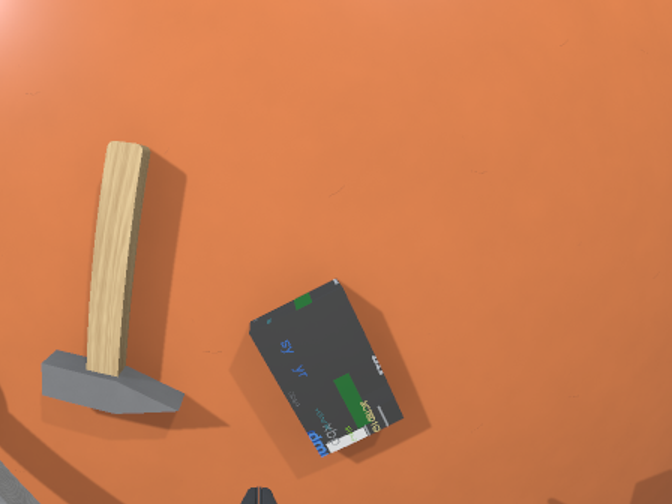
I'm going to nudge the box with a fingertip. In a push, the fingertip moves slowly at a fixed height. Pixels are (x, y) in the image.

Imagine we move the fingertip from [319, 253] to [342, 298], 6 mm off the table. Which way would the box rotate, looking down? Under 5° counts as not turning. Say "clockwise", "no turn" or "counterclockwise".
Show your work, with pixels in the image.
In the image, it goes mostly down.
The center of mass is at [329, 372]. Projected to the push's height, it's at [328, 367].
The push's line passes right of the center of mass.
Pushing down, right of the center of mass, turns it clockwise.
Answer: clockwise
